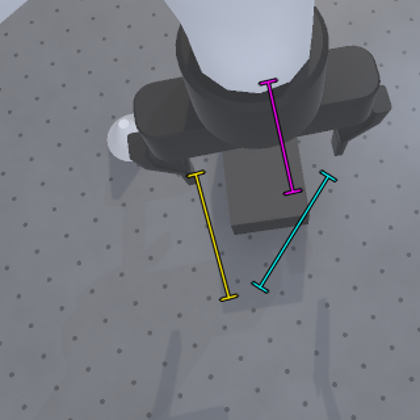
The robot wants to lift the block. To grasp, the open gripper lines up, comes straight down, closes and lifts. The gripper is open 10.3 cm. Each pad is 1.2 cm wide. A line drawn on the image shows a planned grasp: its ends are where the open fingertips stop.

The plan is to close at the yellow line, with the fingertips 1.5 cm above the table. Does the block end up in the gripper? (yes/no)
no
